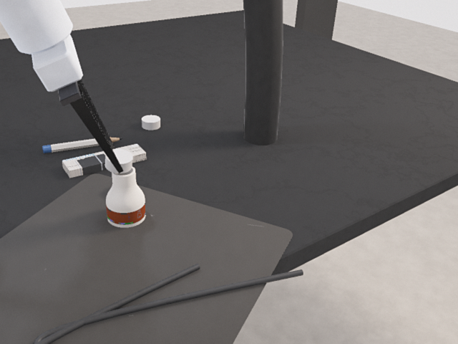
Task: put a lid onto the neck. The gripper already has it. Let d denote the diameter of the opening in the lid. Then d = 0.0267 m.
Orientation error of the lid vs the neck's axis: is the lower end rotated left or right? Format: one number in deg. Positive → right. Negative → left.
-7

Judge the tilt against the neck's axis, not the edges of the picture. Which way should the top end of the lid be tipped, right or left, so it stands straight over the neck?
It should be tipped left.

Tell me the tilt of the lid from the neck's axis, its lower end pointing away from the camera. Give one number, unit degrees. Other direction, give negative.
6

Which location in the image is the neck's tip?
(123, 170)

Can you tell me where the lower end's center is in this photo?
(118, 165)

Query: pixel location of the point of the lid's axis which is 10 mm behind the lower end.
(119, 158)

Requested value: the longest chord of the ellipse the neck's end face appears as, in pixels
23 px

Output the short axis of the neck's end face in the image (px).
11 px

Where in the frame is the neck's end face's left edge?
(112, 171)

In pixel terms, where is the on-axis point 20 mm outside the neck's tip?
(122, 154)

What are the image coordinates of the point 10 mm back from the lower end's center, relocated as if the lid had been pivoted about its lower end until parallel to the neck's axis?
(117, 158)

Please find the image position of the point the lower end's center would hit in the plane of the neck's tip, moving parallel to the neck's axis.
(118, 170)
